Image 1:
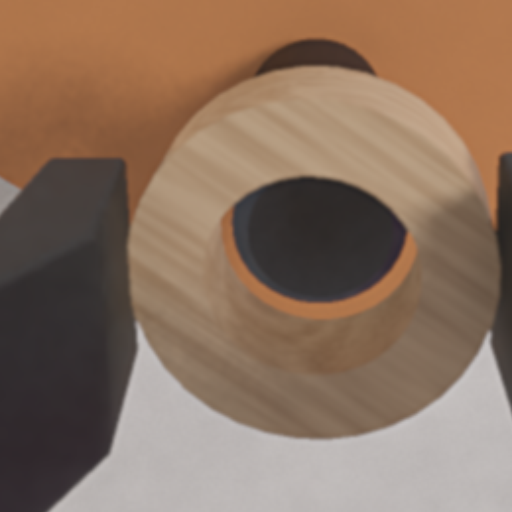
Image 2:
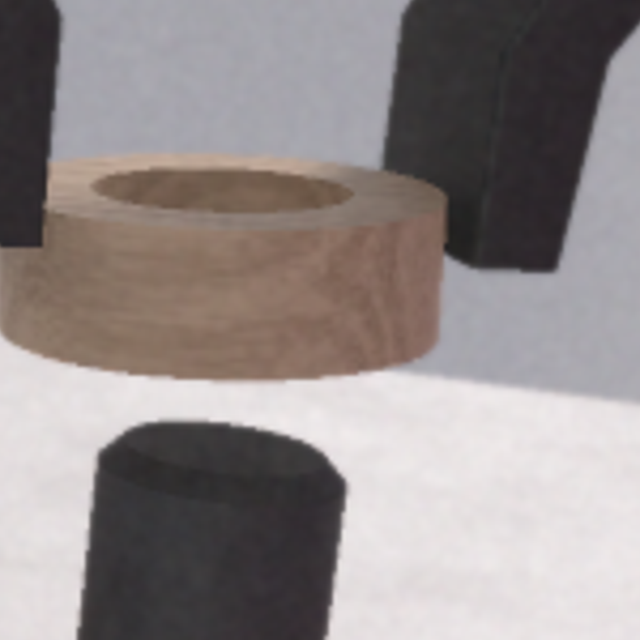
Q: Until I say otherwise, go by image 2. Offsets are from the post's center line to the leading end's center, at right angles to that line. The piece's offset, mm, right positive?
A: -1.8 mm
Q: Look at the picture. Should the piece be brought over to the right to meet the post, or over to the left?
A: right
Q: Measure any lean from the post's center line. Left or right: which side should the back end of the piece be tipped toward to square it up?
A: Right
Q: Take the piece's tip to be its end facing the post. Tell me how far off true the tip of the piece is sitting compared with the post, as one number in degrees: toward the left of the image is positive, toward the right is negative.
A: -5.0°
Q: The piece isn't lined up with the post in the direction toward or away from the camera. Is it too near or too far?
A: Too far
